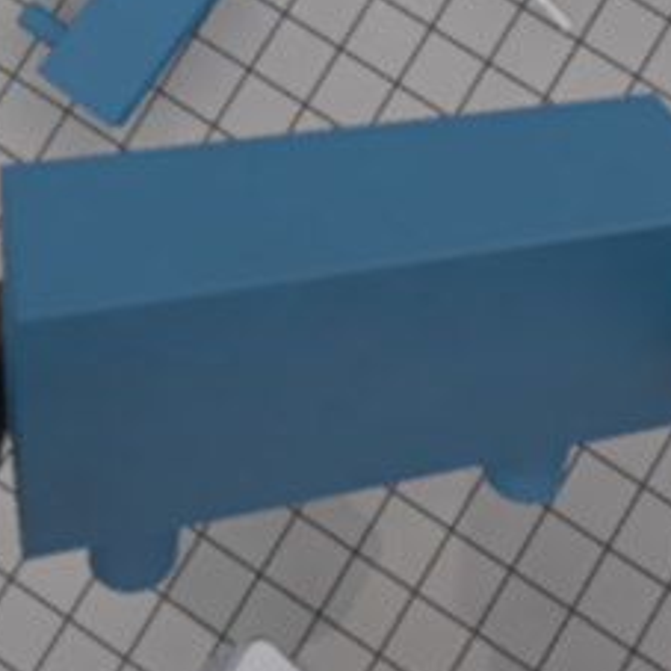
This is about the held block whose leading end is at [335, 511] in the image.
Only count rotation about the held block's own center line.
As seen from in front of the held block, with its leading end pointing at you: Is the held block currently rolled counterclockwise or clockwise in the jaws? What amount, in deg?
19° clockwise
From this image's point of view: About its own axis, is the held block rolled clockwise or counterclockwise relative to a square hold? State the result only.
counterclockwise
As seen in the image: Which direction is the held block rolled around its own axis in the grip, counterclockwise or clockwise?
counterclockwise
